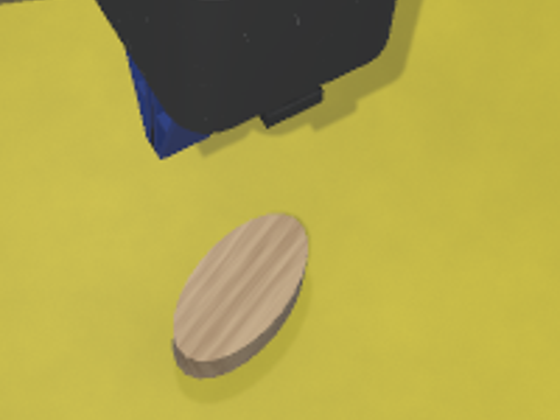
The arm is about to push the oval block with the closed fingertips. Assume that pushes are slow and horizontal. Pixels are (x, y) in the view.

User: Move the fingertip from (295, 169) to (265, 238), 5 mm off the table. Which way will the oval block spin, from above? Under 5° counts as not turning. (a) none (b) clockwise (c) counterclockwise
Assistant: a
